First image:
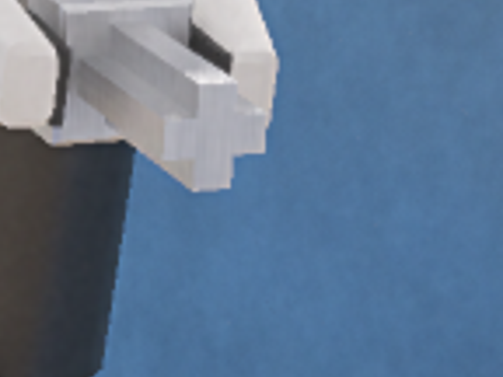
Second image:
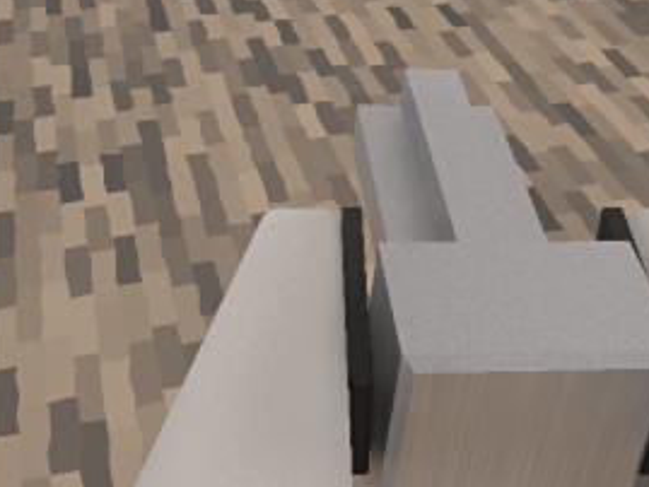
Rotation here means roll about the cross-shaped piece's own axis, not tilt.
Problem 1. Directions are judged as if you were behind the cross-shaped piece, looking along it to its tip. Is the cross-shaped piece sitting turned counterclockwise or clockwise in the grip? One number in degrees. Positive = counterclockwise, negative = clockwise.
-4
